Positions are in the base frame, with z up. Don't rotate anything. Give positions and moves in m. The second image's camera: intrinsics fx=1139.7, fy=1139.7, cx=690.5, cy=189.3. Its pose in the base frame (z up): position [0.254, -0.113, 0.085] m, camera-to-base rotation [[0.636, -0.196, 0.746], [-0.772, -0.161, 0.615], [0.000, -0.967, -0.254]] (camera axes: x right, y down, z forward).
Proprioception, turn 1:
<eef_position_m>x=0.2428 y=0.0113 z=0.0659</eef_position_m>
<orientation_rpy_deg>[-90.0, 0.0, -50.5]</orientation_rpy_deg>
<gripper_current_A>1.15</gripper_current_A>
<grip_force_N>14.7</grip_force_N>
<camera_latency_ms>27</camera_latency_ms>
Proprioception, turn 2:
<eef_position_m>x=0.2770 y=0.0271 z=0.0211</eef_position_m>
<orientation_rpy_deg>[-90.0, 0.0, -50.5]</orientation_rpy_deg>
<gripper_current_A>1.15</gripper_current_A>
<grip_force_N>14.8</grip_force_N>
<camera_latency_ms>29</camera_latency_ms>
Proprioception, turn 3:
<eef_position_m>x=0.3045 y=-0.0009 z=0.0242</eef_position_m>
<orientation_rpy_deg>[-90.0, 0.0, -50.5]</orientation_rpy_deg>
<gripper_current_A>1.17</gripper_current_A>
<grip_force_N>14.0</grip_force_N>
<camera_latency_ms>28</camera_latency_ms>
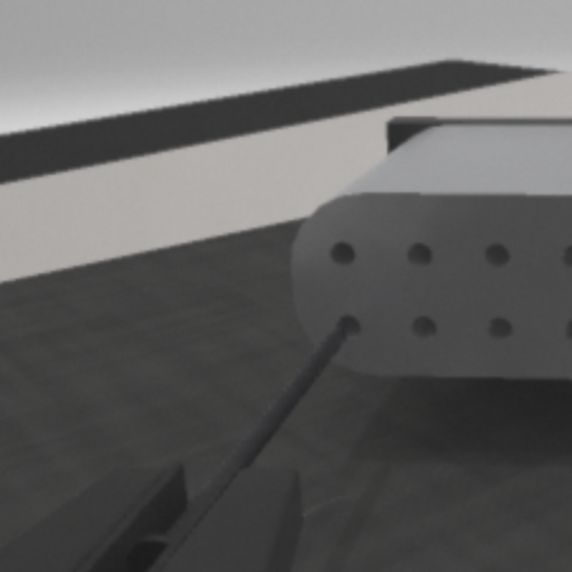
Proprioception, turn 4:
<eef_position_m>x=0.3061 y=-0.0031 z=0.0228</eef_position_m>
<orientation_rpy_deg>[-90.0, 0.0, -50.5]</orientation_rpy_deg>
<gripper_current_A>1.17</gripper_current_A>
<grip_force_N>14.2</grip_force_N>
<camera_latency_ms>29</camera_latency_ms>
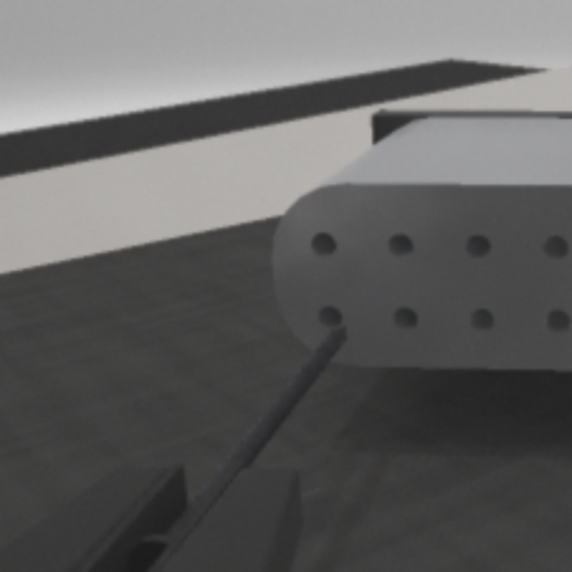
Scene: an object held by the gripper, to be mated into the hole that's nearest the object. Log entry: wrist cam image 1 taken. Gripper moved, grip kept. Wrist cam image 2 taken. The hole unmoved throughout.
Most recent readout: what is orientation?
[-90.0, 0.0, -50.5]
